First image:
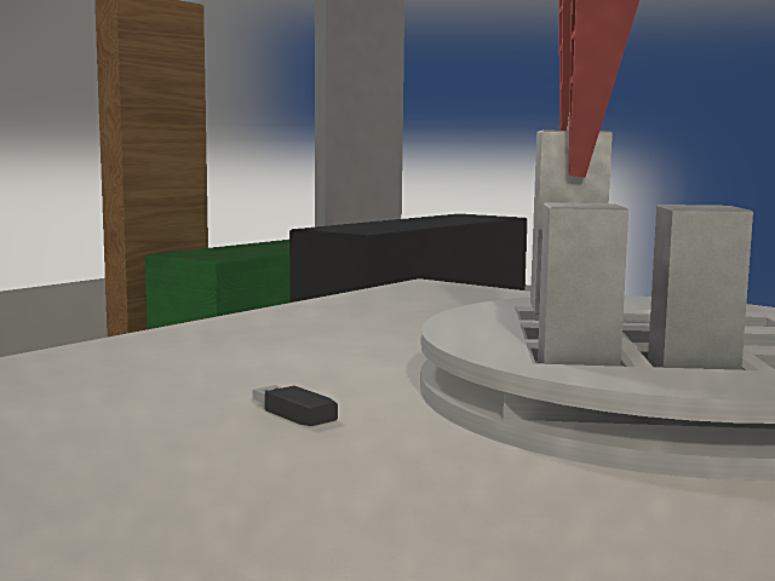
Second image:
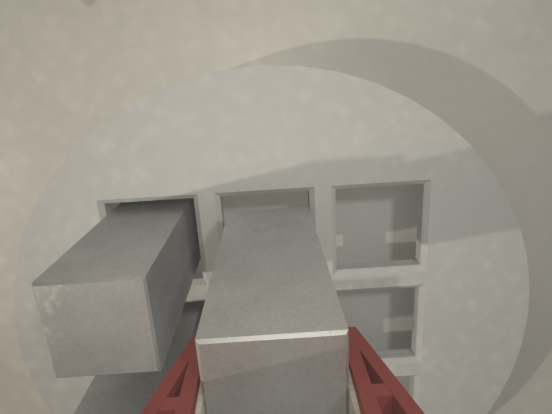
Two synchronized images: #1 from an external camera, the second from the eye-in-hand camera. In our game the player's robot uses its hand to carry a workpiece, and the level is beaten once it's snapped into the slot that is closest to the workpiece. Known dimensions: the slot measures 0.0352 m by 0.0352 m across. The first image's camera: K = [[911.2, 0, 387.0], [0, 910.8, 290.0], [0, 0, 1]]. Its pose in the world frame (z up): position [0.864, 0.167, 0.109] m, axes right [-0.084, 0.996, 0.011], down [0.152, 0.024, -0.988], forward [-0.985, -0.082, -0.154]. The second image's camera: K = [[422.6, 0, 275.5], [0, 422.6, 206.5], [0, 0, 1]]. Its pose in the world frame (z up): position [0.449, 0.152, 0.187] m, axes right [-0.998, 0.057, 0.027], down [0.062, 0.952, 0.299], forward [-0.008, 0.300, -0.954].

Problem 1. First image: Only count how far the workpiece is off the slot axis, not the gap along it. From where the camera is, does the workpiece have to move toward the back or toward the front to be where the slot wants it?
front
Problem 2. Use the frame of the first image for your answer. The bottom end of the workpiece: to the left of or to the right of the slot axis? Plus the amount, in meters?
Left, 0.0006 m
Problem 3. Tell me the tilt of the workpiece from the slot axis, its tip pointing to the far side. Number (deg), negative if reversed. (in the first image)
0
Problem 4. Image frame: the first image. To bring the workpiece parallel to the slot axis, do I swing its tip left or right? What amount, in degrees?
0°
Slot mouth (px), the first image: [565, 331]
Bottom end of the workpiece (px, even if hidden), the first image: [565, 309]
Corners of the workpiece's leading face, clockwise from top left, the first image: [531, 303], [592, 305], [601, 316], [536, 314]
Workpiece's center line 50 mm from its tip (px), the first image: [570, 199]
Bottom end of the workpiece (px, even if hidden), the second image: [270, 245]
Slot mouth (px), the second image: [267, 236]
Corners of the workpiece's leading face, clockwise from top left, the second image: [230, 212], [305, 207], [308, 276], [236, 280]
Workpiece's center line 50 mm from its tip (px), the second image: [273, 317]
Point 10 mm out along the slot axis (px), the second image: [267, 246]
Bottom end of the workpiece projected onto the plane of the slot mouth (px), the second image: [270, 235]
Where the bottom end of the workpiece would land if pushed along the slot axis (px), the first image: [564, 331]
